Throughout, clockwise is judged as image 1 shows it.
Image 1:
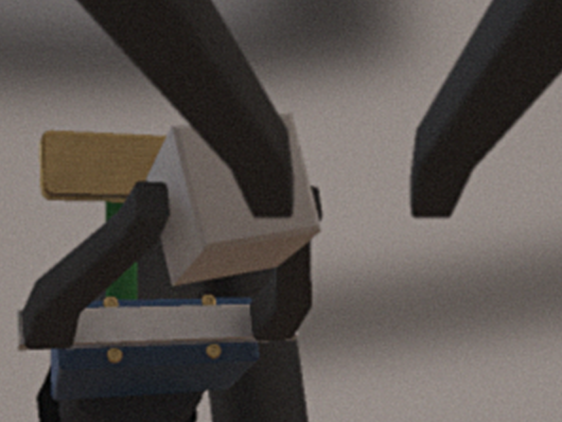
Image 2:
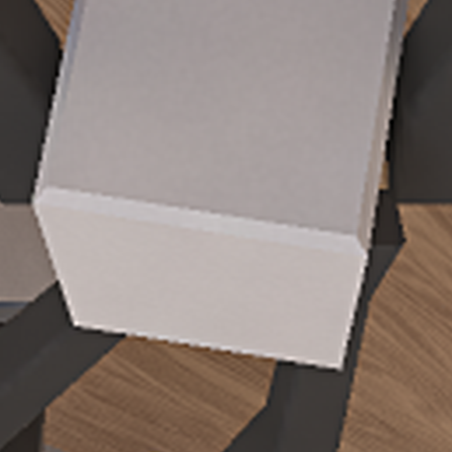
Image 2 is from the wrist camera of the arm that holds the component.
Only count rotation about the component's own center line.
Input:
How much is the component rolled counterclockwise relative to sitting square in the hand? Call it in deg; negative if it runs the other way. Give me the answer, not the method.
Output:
10
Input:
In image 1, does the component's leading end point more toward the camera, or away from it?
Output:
toward
